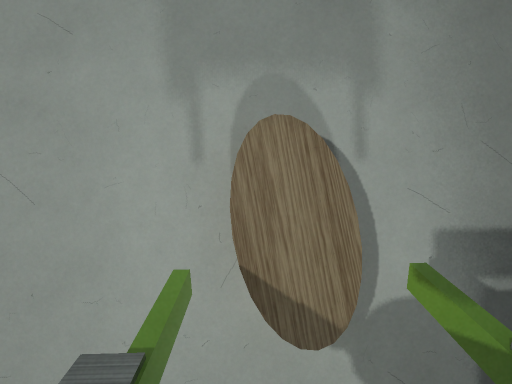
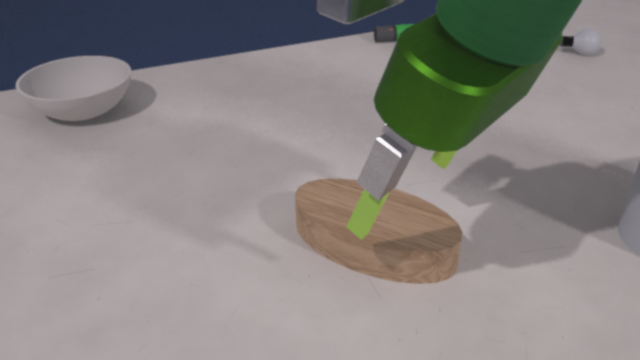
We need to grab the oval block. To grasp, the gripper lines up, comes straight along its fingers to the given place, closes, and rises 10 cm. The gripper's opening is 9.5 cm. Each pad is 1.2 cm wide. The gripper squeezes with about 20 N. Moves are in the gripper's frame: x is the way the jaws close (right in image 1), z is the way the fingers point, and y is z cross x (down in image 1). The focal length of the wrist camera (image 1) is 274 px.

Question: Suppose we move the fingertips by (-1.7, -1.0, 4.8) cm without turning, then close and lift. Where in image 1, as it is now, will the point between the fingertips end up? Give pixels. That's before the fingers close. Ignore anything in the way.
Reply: (258, 219)

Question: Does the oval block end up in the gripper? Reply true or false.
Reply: false
